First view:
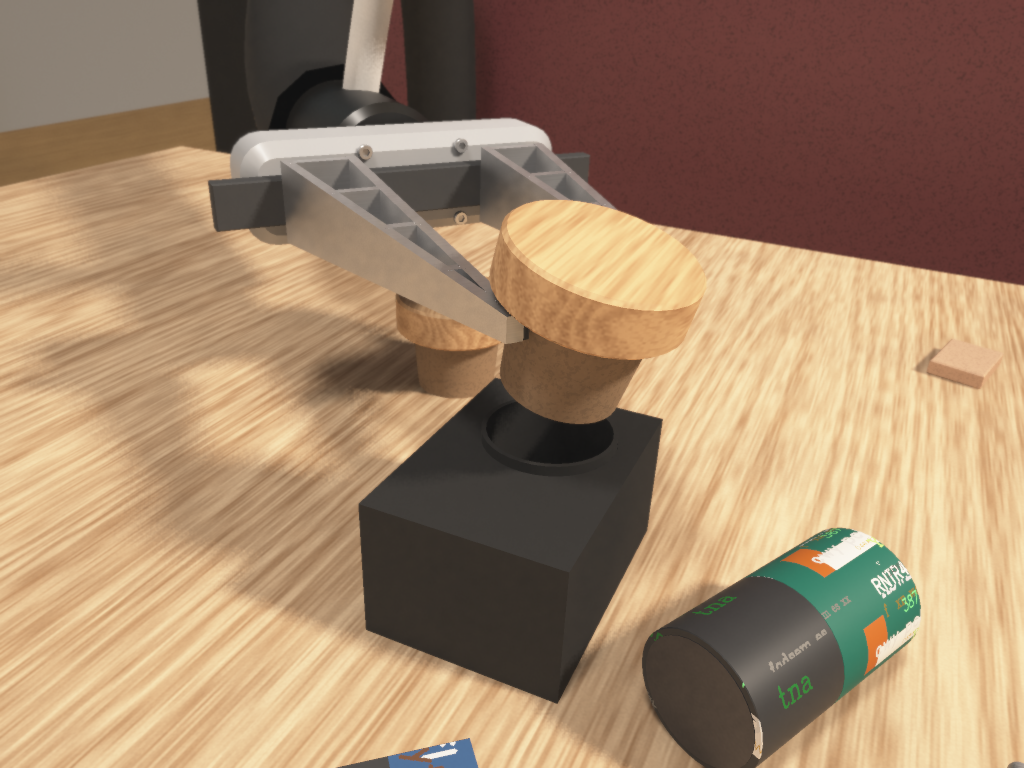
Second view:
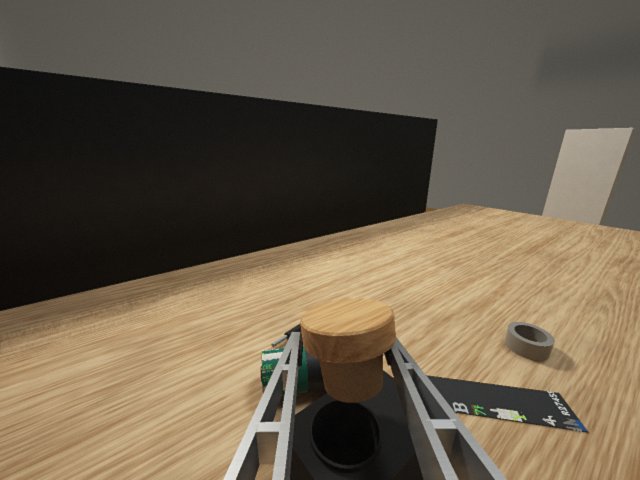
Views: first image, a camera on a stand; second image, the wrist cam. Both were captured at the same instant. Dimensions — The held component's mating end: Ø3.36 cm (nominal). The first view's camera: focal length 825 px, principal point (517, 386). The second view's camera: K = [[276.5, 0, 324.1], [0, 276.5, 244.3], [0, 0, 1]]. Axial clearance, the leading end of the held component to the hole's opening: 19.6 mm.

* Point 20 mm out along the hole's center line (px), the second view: (346, 399)
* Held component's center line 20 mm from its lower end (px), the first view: (582, 316)
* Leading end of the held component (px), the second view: (353, 382)
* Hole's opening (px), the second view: (345, 428)
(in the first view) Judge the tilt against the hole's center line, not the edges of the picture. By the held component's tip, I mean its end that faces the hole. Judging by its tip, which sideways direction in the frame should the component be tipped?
Right
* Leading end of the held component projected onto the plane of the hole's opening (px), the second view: (352, 410)
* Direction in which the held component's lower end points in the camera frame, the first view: [-0.24, 0.78, 0.57]
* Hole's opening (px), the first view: (549, 428)
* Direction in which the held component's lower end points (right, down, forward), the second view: [0.11, 0.99, 0.12]
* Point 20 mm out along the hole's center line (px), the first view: (554, 362)
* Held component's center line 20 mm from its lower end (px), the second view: (349, 346)
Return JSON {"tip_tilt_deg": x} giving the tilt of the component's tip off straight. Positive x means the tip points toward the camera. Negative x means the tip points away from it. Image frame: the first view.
{"tip_tilt_deg": -7.5}
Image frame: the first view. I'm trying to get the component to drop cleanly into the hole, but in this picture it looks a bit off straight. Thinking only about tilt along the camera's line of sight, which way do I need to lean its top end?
Away from the camera
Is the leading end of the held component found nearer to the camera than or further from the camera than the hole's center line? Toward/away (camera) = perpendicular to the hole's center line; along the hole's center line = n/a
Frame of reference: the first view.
Nearer
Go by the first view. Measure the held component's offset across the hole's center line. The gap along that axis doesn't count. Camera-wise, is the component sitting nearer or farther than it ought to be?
nearer
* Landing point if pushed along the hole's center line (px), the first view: (554, 451)
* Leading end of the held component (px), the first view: (559, 383)
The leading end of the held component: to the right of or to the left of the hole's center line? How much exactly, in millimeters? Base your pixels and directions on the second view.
2.9 mm right
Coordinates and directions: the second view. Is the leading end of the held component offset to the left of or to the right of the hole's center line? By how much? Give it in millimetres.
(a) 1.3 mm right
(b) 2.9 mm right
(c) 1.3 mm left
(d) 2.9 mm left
b
